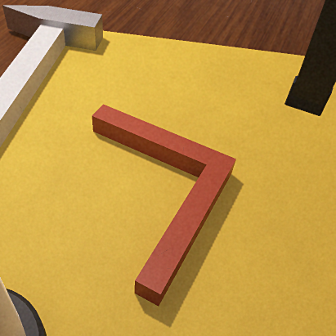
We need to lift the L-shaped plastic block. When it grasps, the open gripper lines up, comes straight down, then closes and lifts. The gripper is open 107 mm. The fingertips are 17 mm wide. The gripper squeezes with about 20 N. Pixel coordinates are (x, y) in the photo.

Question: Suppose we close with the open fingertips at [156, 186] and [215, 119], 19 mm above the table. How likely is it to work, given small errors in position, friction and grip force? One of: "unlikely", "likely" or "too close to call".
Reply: too close to call
